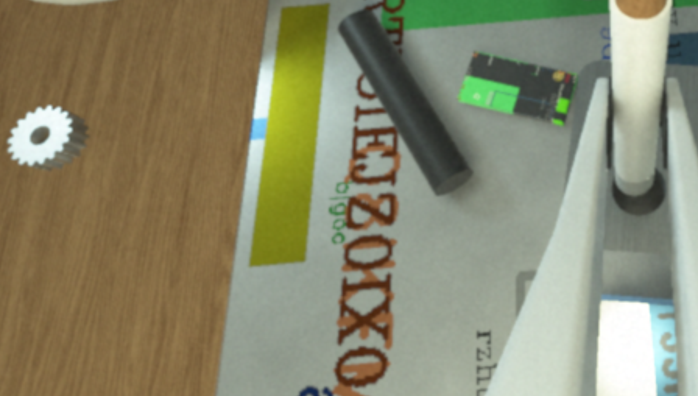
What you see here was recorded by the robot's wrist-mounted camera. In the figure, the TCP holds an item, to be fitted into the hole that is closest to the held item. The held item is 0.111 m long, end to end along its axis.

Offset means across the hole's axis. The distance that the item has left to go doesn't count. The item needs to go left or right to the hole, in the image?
Right
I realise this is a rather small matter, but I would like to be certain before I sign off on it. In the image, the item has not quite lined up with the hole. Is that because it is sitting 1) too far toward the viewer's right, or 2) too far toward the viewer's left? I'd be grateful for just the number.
2
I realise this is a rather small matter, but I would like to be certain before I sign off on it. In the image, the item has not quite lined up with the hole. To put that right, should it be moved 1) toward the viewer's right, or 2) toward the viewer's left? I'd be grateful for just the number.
1
